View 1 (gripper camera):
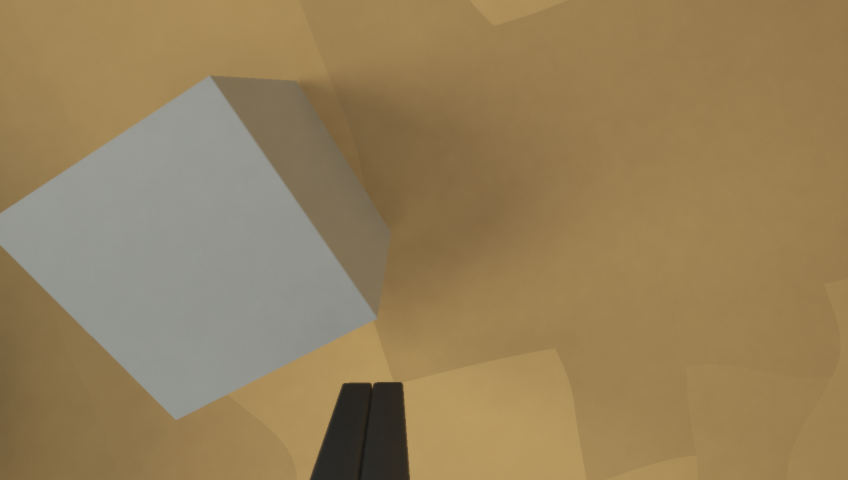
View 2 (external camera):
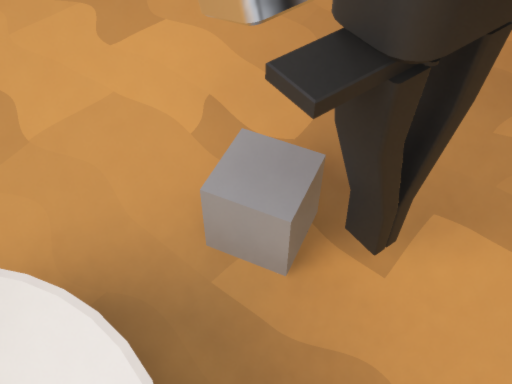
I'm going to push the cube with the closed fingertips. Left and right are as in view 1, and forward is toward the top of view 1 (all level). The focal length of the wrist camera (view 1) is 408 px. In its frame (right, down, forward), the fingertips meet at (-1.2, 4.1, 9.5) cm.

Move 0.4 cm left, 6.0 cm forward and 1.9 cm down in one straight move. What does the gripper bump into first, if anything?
The cube

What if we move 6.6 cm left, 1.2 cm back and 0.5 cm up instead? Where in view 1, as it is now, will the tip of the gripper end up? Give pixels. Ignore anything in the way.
(81, 476)

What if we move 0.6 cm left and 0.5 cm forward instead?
(347, 397)

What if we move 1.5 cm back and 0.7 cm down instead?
(379, 442)
